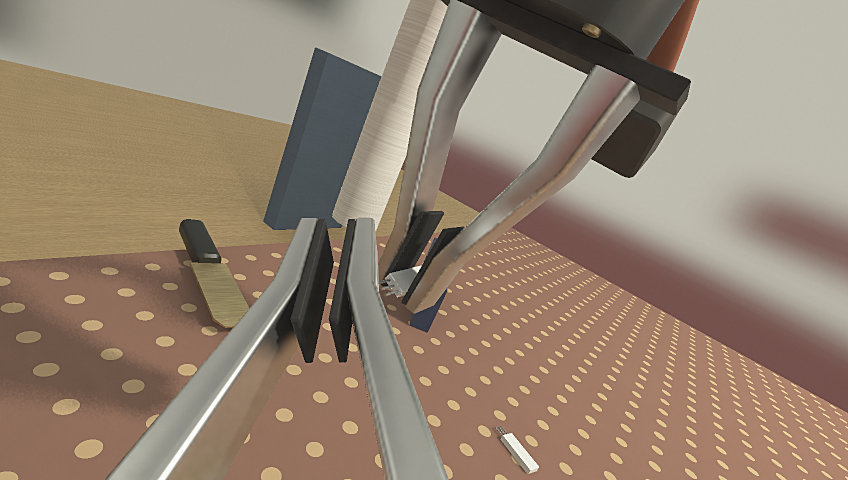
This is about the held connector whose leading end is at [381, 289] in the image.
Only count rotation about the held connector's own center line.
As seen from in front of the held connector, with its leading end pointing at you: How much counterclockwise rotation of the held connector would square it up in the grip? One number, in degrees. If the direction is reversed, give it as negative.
16

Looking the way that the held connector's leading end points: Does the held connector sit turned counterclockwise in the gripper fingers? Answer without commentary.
yes

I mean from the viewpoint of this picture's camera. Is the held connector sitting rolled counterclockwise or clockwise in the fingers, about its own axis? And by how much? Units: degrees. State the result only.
16 degrees clockwise
